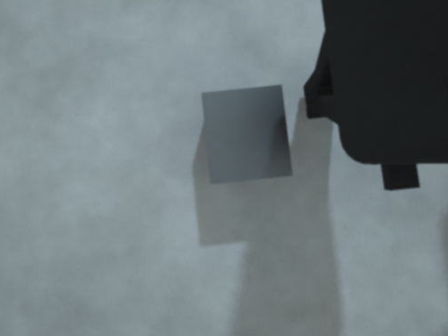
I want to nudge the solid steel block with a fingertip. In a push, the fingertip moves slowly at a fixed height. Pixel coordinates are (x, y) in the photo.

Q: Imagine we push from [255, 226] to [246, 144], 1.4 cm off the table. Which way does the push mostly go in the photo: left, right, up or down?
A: up

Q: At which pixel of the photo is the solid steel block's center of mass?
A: [245, 137]

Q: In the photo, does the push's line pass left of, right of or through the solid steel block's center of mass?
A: Through it

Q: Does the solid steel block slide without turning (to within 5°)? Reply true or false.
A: true
